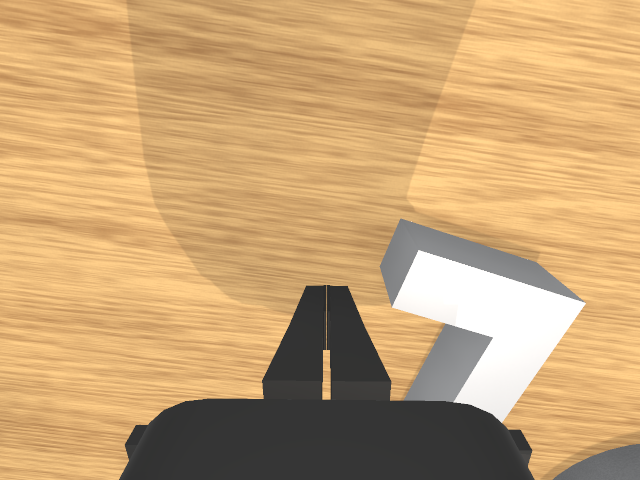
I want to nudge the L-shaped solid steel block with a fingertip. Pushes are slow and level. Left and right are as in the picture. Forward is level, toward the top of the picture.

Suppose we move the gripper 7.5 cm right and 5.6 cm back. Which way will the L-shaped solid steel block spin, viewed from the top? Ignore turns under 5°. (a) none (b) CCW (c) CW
b
